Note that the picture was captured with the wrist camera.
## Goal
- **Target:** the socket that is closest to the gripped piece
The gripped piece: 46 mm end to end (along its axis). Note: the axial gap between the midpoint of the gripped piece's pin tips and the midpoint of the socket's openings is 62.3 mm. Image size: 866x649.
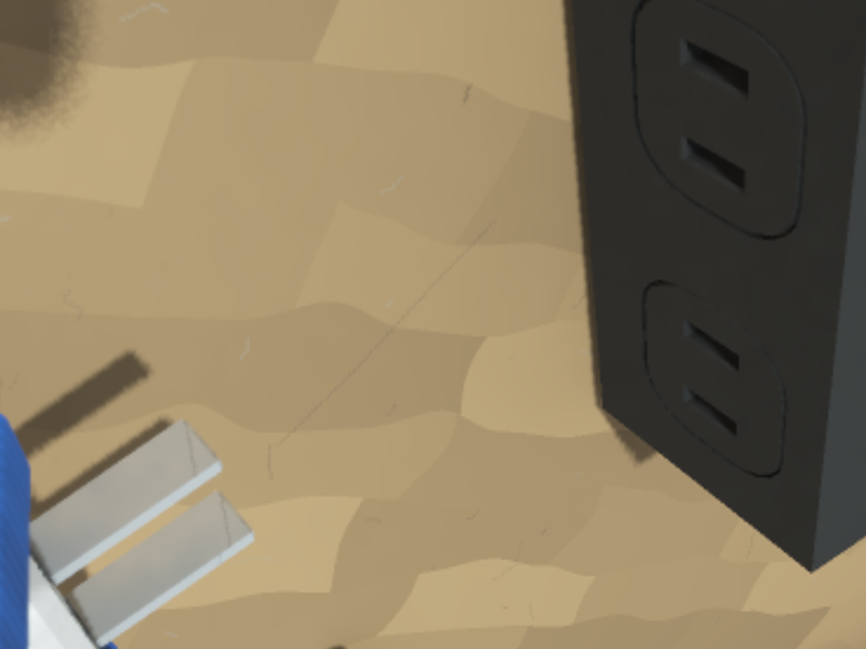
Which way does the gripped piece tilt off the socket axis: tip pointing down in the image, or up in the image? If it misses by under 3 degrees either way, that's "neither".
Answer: neither
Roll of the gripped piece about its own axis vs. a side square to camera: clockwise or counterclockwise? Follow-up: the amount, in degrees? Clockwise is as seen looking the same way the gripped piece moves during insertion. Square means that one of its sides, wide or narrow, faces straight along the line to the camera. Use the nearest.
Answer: counterclockwise, 34.7 degrees
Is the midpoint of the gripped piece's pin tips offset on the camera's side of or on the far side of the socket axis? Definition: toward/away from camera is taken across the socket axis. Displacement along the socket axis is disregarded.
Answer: camera's side
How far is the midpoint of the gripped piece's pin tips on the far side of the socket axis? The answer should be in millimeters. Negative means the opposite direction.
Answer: -3.4
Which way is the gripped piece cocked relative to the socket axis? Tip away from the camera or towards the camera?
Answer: towards
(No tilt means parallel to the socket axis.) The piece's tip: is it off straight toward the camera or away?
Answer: Toward, by 2.1°.
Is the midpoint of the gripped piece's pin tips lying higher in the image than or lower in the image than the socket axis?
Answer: lower
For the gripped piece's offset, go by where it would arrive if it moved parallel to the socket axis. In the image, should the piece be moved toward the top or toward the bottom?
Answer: Top
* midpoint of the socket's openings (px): [713, 118]
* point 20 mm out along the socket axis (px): [551, 223]
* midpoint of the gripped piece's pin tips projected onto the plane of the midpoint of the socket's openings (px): [750, 133]
